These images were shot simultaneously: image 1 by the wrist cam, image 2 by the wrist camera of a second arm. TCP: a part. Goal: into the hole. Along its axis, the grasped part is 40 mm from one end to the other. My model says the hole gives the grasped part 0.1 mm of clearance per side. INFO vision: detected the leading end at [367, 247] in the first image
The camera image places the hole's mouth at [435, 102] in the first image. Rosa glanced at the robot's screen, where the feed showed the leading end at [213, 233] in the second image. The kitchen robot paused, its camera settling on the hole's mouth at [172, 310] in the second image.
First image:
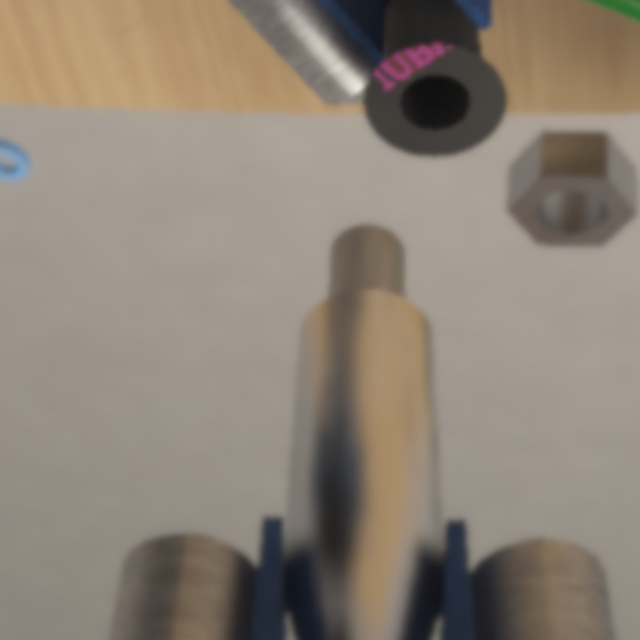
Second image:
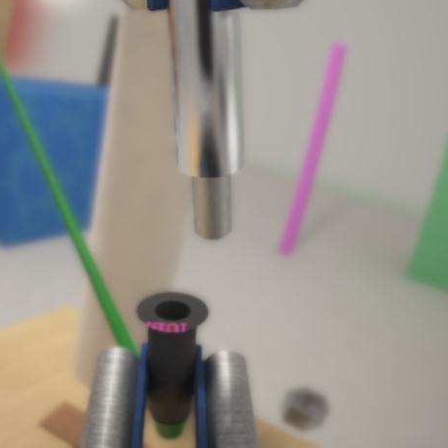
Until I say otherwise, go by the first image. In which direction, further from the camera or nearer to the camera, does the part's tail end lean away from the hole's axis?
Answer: Nearer

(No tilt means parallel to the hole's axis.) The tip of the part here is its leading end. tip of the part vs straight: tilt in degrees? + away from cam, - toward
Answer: +7°

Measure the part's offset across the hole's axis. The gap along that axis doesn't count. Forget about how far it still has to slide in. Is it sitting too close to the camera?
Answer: No

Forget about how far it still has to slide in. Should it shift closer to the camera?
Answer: Yes

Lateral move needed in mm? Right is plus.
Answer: 5.4 mm

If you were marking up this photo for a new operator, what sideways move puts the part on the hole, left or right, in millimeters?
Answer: Right, 5.4 mm

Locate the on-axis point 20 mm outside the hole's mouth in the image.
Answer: [443, 274]

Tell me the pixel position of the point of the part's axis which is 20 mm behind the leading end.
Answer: [365, 431]

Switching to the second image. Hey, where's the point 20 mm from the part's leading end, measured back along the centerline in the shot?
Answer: [208, 98]

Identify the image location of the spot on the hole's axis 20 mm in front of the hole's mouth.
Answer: [175, 195]

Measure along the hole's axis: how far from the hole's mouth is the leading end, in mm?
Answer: 14.8 mm

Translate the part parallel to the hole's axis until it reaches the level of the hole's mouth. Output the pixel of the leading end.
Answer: [208, 317]

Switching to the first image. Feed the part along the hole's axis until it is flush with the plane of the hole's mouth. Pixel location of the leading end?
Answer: [369, 124]
